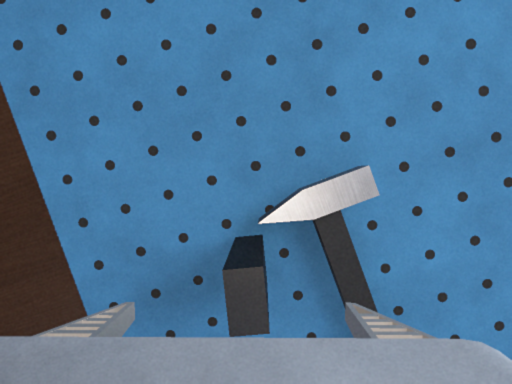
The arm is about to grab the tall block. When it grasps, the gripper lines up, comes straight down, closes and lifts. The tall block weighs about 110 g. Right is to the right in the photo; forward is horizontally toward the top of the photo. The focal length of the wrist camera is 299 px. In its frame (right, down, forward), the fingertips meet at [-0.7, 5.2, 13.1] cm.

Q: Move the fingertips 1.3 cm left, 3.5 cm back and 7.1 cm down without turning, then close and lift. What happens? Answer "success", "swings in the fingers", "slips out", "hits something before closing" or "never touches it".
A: success
